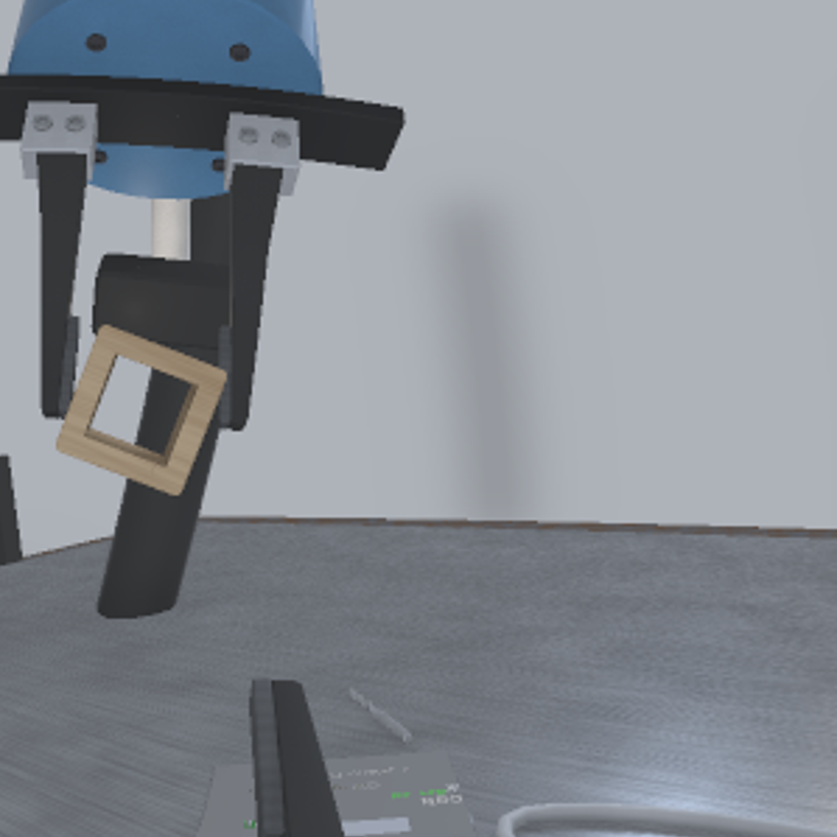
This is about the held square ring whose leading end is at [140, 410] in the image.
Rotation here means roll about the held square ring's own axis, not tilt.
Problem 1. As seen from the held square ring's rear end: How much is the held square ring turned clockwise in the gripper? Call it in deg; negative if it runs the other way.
-18
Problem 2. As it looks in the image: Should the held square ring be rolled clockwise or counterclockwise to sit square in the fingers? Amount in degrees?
counterclockwise, 18 deg
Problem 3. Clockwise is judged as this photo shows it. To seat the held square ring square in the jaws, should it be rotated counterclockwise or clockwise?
counterclockwise
